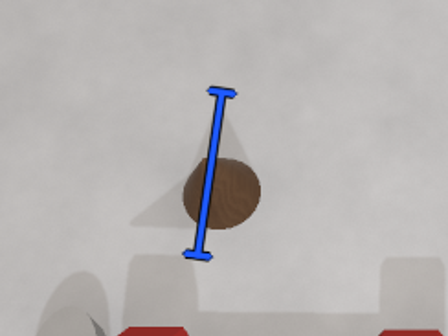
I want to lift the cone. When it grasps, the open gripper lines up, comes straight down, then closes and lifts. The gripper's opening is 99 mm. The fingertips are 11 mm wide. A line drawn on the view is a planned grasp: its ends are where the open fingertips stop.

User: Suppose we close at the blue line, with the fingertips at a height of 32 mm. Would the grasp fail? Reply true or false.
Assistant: false
